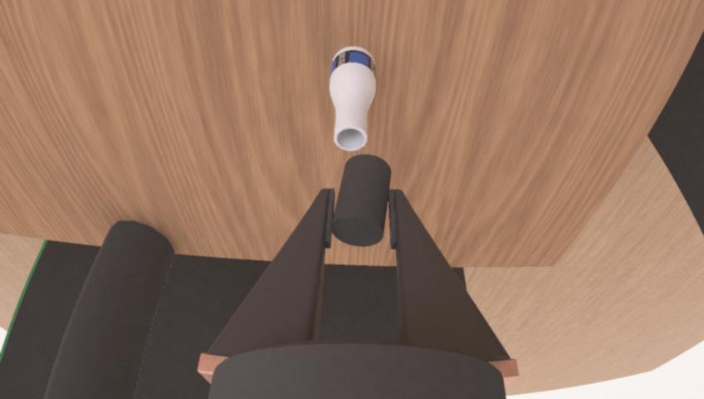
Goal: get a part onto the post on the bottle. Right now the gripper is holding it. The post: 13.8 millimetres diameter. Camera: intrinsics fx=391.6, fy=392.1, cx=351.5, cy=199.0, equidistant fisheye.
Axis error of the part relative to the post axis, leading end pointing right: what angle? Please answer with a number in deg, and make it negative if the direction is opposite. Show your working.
Leading end at x=368, y=170
20 mm back along its center line: x=361, y=210
If it were straight, that would be at x=368, y=209
The difference has a component of 7.2 px left
At about 2.72 px/mm, that's 7.2 / 2.72 = 2.6 mm
Its tail end leans asin(2.6 / 20) = 7° that way, so its leading end points right
So: 7

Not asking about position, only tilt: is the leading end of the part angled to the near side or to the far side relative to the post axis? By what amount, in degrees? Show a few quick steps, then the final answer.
If it were straight, the part would be seen about 46° from end-on
It's seen about 48° from end-on
Its tail end leans 48 - 46 = 2° to the far side, so its leading end points to the near side
So: Near side, 2 degrees

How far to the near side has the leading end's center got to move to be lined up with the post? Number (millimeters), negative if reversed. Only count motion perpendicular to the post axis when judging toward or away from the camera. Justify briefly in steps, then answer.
Leading end at x=368, y=170, post at x=350, y=139
Gap along the axis ≈ 12.4 mm
Pushed straight on, it lands at x=367, y=149
Its miss has a component of 9.9 px to the far side
Scale that way ≈ 1.78 px/mm
Offset = 9.9 / 1.78 = 5.6 mm
So: 5.6
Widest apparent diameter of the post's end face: 33 px
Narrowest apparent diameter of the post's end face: 25 px
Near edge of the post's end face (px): x=350, y=126
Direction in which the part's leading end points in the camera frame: [0.15, -0.78, 0.61]
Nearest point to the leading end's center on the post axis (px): x=349, y=160
